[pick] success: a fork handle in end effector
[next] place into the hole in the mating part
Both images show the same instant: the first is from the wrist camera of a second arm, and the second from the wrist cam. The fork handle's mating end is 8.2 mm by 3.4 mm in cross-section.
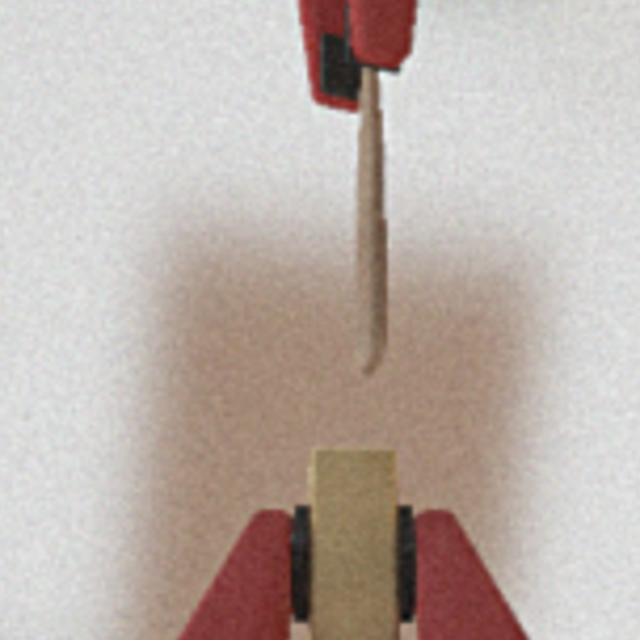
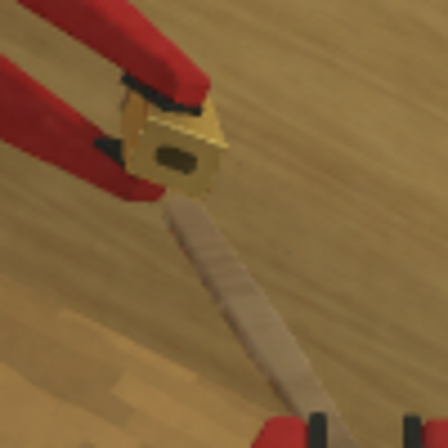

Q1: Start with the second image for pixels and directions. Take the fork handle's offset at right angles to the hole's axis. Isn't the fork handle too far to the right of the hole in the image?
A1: No

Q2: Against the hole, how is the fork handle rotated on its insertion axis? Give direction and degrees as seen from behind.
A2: Anticlockwise 25°

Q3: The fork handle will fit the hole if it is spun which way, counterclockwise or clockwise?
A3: clockwise

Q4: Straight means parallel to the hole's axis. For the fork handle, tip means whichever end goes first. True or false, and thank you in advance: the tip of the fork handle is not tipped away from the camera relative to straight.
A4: True

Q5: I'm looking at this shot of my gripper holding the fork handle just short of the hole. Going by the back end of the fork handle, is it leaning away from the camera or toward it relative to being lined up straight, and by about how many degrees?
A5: Away from the camera, 8°

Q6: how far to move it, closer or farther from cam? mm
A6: closer, 2 mm

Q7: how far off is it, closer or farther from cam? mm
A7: farther, 2 mm

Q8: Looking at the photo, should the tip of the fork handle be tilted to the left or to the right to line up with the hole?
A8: To the right.
